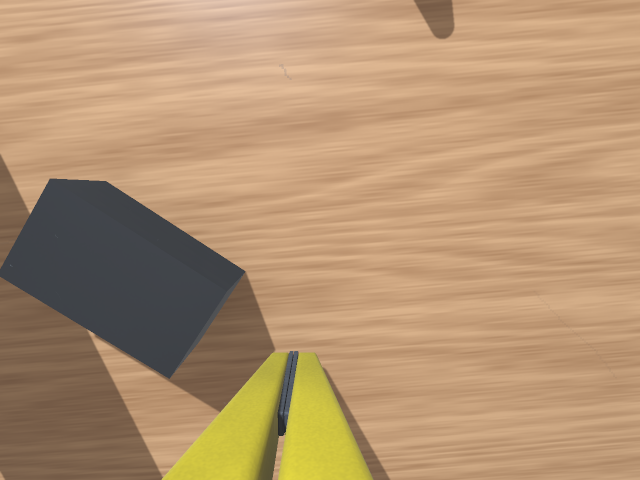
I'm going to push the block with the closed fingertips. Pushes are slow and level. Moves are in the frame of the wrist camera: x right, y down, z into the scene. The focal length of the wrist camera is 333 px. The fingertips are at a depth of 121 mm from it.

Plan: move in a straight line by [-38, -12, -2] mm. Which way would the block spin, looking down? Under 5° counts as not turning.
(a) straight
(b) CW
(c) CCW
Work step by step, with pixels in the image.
The push goes from [294, 359] to [187, 327].
In the image, it goes mostly left.
The center of mass is at [135, 272]. Projected to the push's height, it's at [143, 269].
The push's line passes below the center of mass.
Pushing left, below the center of mass, turns it clockwise.
Answer: b

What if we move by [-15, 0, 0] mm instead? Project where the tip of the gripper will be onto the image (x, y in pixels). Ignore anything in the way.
[253, 359]
